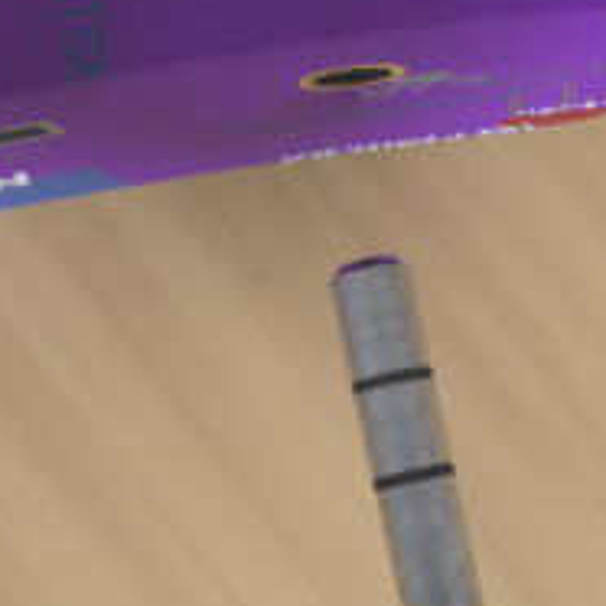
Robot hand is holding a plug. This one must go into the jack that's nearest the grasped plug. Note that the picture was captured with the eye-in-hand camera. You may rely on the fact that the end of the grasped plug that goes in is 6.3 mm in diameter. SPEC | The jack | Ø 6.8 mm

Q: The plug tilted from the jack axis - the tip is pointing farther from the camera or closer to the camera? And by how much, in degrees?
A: farther, 6°

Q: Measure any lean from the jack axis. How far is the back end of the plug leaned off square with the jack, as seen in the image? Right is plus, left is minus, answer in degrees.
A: 5°

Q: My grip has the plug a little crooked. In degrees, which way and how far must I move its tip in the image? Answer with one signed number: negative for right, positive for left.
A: -5°

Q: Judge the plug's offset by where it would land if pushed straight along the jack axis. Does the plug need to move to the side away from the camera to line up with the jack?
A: Yes

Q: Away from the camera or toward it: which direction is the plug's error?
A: Toward the camera.

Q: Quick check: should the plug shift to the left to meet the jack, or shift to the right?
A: It should shift to the right.

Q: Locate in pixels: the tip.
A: (366, 263)

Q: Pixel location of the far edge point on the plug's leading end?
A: (367, 268)

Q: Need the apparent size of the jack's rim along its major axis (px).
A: 84 px

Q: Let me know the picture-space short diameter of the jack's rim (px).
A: 16 px

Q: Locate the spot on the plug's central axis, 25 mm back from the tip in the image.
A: (436, 579)

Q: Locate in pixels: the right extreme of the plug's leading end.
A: (394, 257)

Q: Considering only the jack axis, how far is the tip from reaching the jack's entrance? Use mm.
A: 15.7 mm

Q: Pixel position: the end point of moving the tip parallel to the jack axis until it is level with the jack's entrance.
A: (342, 66)

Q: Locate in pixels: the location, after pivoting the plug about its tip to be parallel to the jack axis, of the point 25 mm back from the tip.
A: (408, 580)

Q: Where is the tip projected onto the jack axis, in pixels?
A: (375, 265)

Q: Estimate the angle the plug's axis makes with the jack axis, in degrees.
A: 8°
